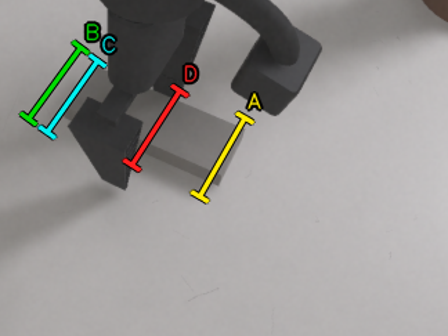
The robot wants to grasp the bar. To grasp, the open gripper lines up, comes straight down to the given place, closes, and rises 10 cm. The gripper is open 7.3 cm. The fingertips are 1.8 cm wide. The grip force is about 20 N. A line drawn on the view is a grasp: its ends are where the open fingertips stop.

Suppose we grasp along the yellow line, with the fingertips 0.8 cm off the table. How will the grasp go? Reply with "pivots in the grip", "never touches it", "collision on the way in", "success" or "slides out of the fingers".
success
